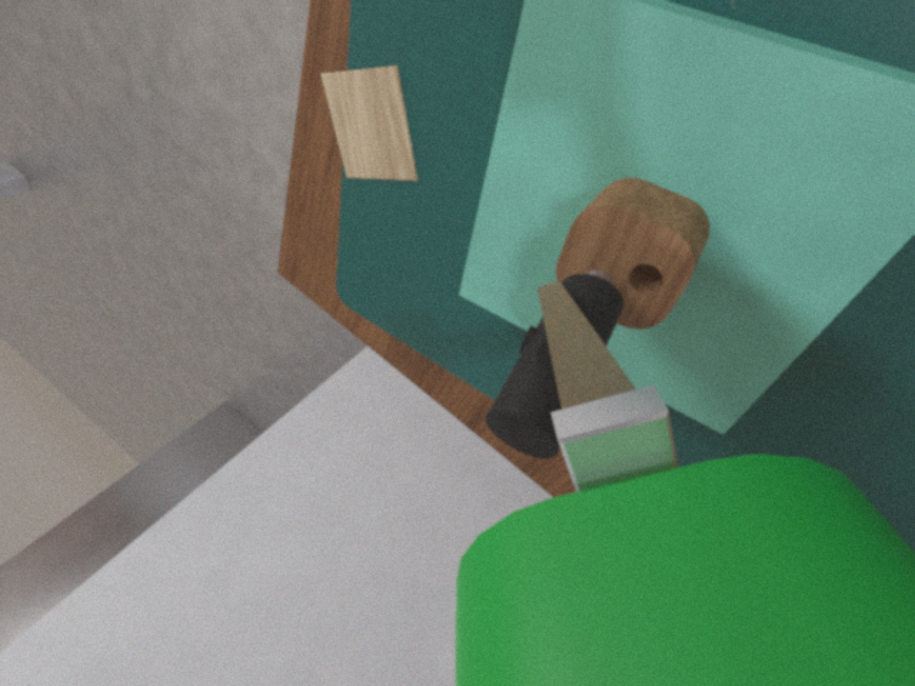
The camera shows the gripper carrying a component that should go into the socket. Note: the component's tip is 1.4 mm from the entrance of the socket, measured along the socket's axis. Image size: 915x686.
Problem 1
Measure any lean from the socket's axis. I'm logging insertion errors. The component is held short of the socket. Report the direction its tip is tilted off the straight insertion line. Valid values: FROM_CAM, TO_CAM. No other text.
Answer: TO_CAM
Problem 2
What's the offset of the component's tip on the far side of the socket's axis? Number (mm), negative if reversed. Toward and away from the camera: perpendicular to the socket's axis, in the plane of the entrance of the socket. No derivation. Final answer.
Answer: 8.0
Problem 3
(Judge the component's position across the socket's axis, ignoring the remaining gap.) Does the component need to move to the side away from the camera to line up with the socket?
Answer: No
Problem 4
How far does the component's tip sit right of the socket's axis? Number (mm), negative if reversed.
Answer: -11.9
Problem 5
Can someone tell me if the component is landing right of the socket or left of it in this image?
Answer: It's landing left of it.
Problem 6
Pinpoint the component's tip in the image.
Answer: (600, 280)
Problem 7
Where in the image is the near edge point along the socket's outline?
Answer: (654, 266)
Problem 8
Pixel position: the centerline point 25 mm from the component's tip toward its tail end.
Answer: (572, 333)
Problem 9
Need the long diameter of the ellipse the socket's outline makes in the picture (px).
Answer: 34
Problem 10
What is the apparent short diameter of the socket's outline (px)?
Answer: 29
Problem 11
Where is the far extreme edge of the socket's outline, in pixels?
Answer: (636, 291)
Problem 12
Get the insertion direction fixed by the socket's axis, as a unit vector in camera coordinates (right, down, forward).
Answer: [0.52, -0.53, 0.67]
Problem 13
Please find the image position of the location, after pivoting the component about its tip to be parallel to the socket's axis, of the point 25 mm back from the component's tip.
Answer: (573, 317)
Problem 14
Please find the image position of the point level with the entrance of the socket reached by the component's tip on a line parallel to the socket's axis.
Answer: (601, 278)
